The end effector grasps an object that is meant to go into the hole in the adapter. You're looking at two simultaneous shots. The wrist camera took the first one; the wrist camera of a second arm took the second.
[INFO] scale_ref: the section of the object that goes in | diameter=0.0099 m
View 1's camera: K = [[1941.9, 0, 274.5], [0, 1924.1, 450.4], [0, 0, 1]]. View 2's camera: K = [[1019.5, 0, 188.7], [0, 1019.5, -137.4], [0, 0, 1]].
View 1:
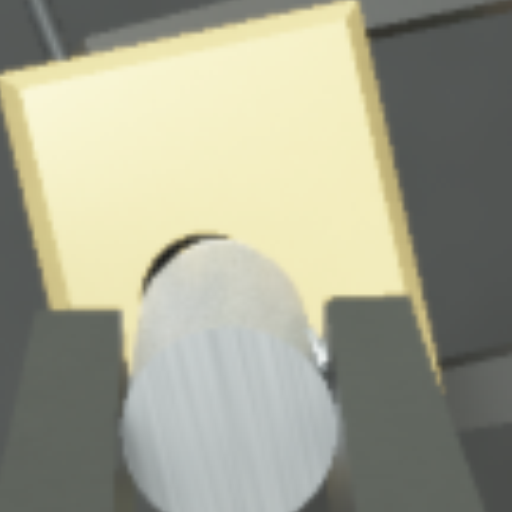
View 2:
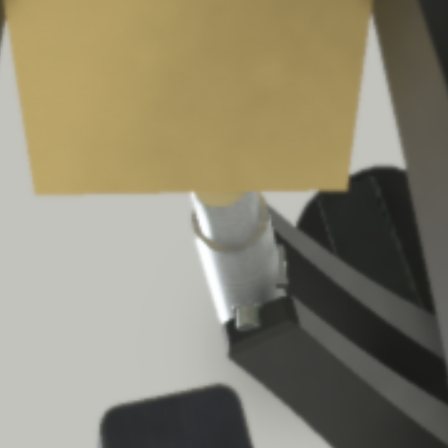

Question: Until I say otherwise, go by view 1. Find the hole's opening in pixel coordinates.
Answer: (206, 297)
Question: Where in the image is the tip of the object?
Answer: (221, 299)
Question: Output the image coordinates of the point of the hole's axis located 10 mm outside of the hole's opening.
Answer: (214, 298)
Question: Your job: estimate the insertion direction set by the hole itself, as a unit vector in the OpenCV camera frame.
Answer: [-0.11, -0.09, 0.99]
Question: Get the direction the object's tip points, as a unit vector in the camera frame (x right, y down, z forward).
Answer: [-0.04, -0.25, 0.97]
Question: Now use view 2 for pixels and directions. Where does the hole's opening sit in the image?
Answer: (223, 78)
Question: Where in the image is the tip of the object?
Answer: (220, 178)
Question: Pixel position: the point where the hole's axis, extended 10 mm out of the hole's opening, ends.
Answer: (222, 125)
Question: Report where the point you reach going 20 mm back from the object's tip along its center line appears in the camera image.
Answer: (236, 241)
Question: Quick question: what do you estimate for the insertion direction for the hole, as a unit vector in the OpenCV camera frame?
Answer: [-0.01, -0.80, -0.59]
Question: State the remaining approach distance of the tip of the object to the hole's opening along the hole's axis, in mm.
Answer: 22.8 mm
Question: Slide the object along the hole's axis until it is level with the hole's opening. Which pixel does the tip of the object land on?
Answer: (222, 75)
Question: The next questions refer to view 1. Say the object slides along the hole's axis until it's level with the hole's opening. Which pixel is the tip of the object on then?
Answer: (201, 297)
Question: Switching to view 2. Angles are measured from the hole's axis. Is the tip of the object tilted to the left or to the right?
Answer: The tip is tilted to the left.
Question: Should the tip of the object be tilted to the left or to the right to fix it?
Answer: The tip should be tilted to the right.
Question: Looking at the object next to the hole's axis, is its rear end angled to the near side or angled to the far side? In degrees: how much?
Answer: 6° to the far side
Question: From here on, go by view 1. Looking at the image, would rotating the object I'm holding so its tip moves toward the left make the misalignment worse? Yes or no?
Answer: No
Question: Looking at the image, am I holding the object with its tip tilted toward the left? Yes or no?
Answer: No
